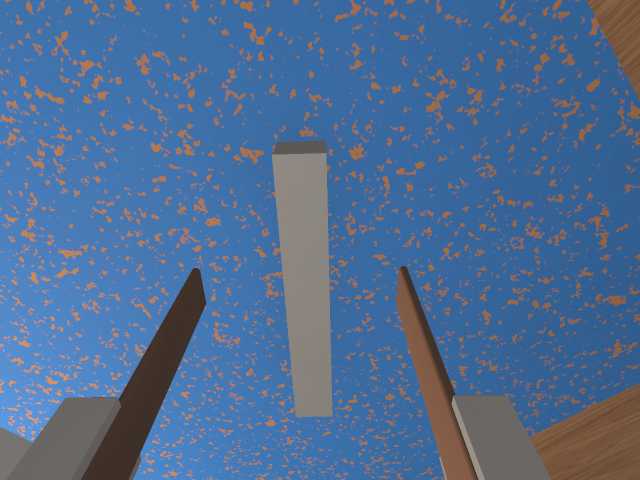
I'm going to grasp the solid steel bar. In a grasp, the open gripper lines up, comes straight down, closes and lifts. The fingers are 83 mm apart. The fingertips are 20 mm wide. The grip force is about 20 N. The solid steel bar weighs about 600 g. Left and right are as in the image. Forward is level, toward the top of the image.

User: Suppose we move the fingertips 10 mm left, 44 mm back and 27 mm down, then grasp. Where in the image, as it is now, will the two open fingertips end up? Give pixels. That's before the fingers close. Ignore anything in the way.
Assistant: [211, 324] and [363, 323]

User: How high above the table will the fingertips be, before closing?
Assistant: 11 mm

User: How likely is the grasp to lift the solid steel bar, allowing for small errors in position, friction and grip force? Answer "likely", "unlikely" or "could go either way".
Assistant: likely

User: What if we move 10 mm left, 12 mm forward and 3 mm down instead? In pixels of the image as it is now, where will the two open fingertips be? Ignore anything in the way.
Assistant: [178, 259] and [374, 257]

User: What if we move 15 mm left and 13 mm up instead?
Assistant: [158, 305] and [366, 303]

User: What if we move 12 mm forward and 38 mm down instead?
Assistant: [221, 223] and [385, 222]

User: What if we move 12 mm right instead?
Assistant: [232, 286] and [425, 284]

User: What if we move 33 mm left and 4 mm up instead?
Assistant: [123, 292] and [319, 290]
